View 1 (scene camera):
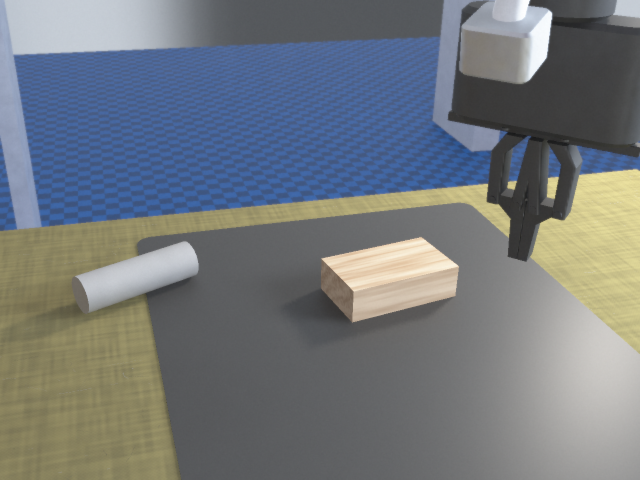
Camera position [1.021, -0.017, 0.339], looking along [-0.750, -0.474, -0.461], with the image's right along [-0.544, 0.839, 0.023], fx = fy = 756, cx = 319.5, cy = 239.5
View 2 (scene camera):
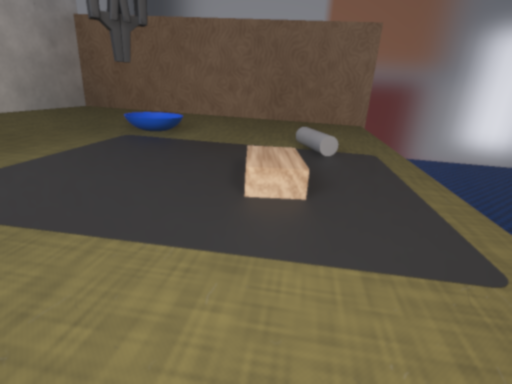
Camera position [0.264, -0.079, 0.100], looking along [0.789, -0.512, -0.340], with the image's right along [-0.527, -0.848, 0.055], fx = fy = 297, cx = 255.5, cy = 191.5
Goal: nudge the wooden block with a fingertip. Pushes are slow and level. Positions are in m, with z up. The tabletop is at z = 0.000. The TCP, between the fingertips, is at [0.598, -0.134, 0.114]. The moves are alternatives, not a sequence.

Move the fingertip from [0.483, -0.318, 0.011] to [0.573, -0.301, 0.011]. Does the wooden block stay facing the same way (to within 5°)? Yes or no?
No

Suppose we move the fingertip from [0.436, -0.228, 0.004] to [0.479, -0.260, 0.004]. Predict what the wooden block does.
It slides, and turns counterclockwise by about 10° (seen from above).

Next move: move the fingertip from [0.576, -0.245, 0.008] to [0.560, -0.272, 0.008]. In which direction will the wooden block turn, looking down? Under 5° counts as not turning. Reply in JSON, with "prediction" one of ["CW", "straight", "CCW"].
{"prediction": "CW"}

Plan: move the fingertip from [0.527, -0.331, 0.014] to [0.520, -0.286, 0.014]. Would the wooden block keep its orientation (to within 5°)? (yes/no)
no

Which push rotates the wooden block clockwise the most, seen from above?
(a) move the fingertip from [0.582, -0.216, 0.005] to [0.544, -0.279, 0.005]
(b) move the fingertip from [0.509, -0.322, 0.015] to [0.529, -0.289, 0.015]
(a)

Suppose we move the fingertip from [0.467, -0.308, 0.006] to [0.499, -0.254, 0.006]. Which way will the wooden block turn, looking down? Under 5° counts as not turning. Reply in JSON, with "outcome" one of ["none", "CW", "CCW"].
{"outcome": "CW"}

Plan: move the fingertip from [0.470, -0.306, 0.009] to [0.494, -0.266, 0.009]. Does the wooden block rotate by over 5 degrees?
Yes

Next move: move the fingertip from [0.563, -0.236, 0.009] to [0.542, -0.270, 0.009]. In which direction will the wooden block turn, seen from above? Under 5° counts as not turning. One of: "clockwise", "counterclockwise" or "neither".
clockwise

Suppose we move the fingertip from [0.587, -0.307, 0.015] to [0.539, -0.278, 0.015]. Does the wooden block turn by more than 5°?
No

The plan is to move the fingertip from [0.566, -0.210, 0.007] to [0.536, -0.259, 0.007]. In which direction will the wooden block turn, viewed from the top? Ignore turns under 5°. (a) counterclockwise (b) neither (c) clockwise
c

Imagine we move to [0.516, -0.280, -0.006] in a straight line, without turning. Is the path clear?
No

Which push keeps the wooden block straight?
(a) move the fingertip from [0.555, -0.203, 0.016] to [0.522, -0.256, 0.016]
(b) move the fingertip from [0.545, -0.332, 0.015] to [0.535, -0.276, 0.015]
(a)
